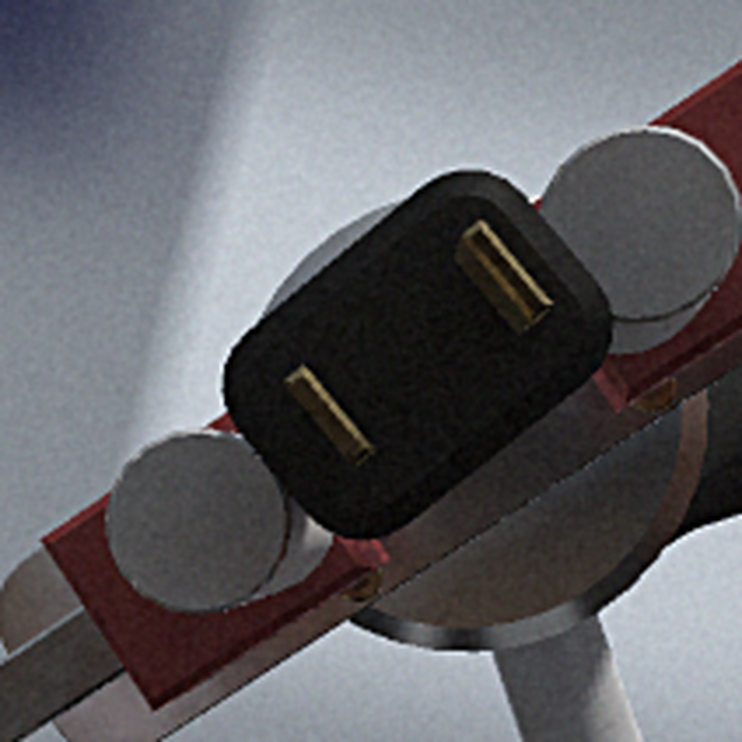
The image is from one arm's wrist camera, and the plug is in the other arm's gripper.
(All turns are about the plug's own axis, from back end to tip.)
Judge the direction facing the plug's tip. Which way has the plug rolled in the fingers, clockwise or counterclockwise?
Counterclockwise
